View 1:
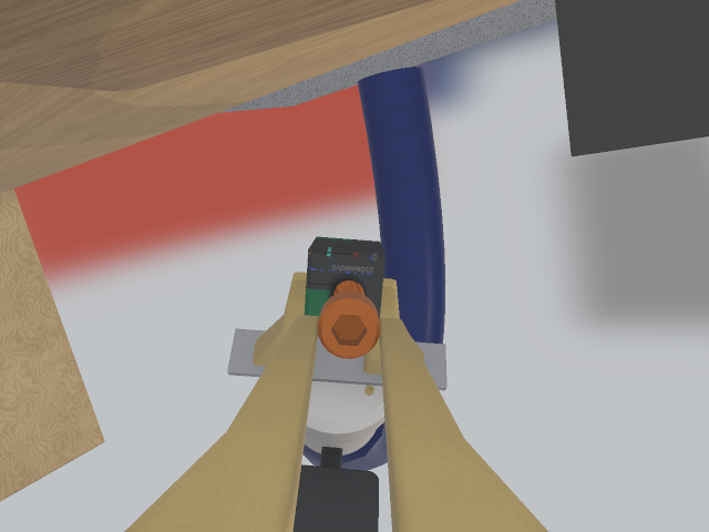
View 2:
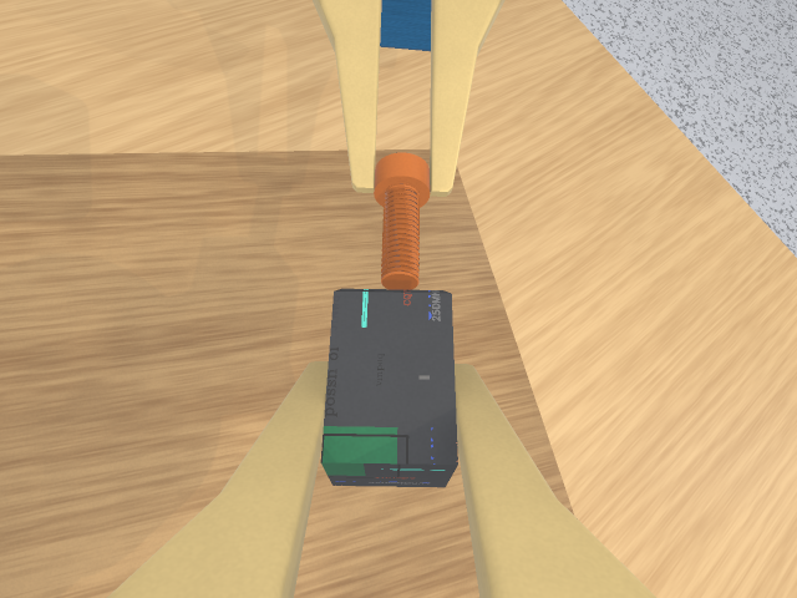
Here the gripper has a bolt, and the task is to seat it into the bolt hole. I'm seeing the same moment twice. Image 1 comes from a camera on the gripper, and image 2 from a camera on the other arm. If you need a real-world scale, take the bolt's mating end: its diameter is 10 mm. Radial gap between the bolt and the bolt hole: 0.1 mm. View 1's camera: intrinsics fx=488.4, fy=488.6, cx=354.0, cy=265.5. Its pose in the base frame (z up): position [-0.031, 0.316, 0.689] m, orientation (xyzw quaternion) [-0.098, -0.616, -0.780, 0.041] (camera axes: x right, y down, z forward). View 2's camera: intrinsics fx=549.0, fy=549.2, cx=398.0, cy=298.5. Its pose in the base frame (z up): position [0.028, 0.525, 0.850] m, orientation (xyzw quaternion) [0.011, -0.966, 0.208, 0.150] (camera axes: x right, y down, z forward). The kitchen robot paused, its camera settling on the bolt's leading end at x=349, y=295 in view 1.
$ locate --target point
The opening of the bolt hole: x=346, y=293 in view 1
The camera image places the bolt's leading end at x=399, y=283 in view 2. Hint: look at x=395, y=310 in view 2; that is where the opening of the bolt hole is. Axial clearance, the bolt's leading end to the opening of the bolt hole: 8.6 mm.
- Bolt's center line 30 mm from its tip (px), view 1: x=349, y=321
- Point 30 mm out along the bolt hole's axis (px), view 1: x=344, y=318
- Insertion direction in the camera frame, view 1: [0.00, -0.18, 0.98]
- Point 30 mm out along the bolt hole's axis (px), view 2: x=397, y=210
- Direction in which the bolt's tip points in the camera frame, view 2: [-0.02, 0.88, -0.47]
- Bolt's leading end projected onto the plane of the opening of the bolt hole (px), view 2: x=399, y=313
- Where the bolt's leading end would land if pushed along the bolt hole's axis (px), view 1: x=349, y=289

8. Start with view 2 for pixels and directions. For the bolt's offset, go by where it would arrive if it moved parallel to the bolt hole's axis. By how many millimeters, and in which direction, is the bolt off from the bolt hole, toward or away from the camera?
1.7 mm away from the camera

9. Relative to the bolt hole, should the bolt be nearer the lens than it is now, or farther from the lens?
Nearer

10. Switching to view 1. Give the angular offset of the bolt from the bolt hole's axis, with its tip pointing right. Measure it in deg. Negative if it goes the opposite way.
-1
